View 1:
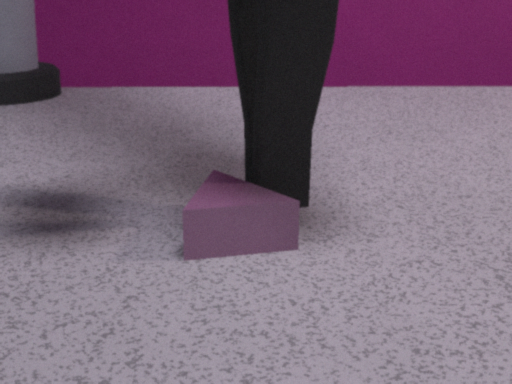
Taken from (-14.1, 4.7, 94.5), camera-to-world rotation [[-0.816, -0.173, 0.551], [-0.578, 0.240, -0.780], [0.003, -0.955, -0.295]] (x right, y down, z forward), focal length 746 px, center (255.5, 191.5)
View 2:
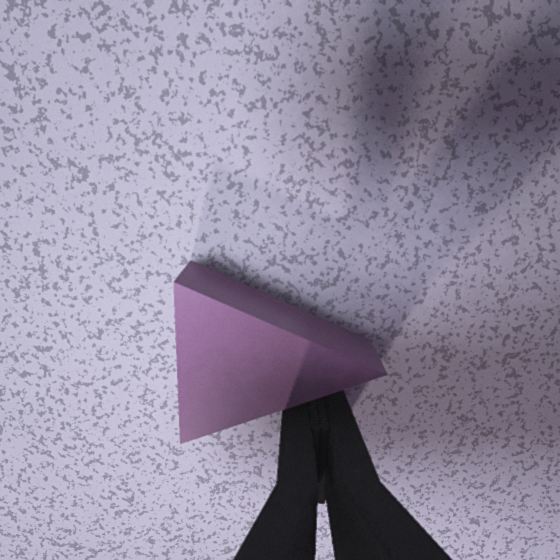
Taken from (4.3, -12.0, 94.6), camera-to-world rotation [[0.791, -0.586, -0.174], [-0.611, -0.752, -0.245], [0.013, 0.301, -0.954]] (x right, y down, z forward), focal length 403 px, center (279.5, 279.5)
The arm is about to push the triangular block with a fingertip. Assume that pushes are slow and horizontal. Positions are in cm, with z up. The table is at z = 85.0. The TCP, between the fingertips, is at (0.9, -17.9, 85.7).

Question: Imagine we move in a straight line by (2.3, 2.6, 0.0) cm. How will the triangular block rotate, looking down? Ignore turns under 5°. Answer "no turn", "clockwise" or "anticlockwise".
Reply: anticlockwise

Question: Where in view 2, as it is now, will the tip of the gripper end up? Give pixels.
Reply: (325, 301)

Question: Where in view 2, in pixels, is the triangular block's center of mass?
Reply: (250, 351)

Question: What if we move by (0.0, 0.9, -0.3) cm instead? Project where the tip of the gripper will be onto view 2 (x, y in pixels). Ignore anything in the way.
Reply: (291, 393)

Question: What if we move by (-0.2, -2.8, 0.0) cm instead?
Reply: (364, 492)

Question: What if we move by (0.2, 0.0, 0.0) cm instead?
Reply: (319, 418)
